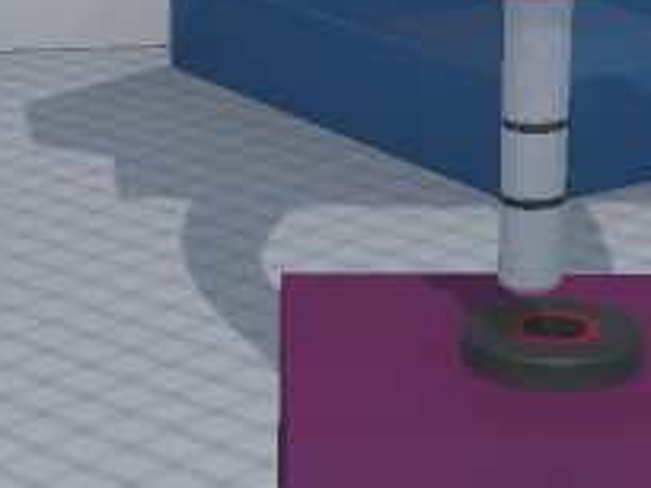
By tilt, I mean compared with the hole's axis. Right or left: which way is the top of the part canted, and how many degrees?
Left, 2 degrees
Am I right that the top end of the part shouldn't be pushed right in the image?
No
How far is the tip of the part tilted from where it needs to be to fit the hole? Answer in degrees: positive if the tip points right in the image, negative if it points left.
+2°
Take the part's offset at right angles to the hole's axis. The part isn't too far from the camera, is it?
No, it isn't.
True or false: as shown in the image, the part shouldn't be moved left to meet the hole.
True
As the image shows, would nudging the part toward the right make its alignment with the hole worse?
No
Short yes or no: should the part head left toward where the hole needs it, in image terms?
No
